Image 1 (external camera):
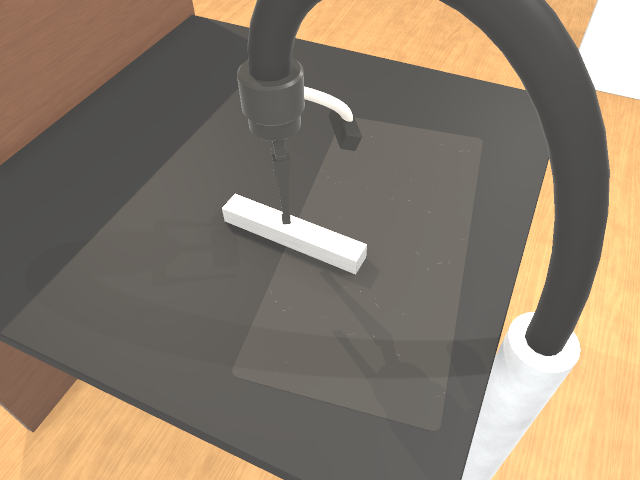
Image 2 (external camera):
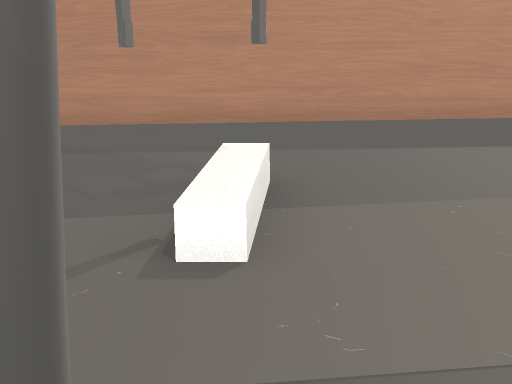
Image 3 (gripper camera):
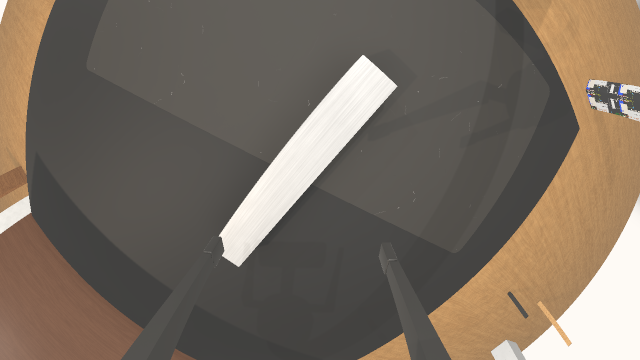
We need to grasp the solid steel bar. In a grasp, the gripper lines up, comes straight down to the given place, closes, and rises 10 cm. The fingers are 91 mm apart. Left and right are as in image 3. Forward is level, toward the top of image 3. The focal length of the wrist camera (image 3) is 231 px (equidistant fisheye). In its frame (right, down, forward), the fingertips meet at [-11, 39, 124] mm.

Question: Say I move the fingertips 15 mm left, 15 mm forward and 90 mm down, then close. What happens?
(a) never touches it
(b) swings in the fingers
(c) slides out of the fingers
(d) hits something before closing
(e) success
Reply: c

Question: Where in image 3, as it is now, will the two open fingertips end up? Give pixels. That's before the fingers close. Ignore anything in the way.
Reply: [241, 171] and [341, 173]

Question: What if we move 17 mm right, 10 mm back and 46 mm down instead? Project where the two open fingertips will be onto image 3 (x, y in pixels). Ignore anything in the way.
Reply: [267, 220] and [385, 223]

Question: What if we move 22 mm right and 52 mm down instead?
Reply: [274, 205] and [392, 208]

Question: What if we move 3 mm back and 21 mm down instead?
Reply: [235, 229] and [372, 234]

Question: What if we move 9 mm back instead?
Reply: [226, 255] and [377, 261]

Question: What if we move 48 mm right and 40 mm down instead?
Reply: [307, 213] and [427, 213]

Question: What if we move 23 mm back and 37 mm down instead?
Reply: [246, 240] and [365, 244]

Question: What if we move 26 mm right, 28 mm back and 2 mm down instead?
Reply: [272, 279] and [410, 278]
